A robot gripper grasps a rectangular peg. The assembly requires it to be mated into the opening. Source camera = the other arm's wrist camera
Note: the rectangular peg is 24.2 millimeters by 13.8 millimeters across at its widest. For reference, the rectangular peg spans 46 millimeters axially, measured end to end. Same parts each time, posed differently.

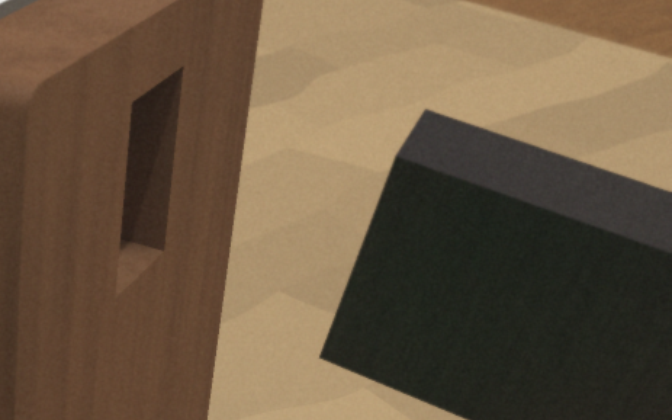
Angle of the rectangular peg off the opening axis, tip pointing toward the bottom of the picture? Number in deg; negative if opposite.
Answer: -7
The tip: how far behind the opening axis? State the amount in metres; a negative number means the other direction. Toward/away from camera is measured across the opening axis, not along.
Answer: -0.0050
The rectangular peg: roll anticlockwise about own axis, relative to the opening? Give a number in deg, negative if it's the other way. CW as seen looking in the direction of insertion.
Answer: 0
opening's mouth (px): (149, 182)
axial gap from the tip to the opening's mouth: 0.0270 m

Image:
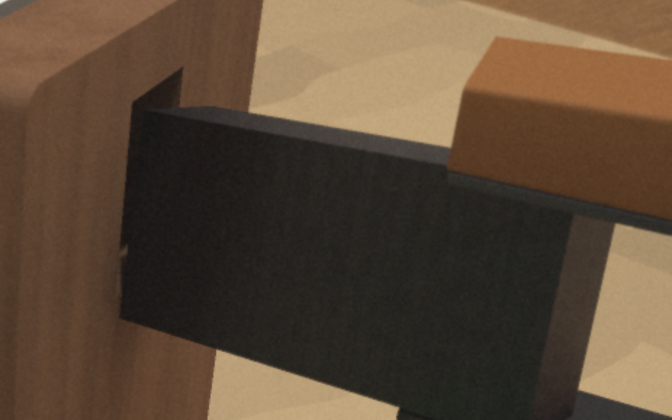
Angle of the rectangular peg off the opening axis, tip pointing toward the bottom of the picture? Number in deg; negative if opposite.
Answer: +1
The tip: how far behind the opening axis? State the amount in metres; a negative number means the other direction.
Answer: +0.0012
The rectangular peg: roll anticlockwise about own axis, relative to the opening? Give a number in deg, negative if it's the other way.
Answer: -14
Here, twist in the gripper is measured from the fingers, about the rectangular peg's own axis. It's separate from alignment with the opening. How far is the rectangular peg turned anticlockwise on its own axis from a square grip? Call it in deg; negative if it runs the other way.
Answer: -19
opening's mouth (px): (149, 182)
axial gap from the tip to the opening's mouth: 0.0025 m

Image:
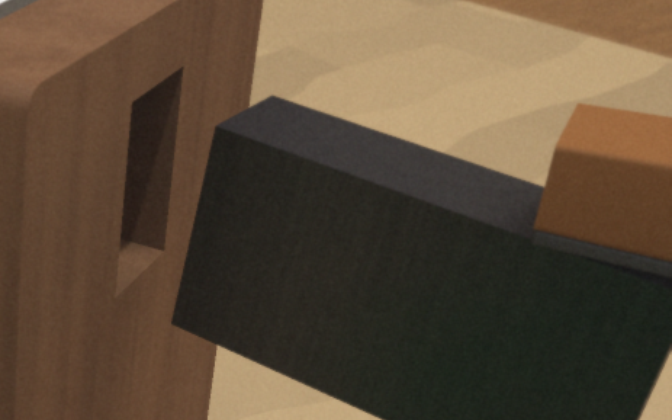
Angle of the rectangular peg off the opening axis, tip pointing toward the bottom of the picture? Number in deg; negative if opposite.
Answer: -7
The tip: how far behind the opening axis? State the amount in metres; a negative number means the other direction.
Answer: -0.0022
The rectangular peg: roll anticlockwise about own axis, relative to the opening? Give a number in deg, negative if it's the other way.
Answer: -3
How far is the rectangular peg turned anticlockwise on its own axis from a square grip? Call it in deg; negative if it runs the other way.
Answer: -3
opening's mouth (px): (149, 182)
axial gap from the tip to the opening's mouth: 0.0099 m

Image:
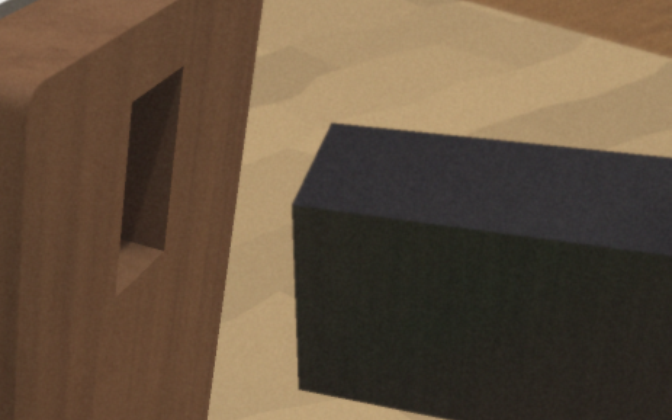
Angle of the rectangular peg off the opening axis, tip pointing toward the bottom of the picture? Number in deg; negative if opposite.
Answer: +6
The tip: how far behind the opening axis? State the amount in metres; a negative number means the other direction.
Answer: -0.0101
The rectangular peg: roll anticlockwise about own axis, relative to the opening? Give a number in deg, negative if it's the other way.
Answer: +14
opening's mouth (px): (149, 182)
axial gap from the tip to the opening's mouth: 0.0232 m
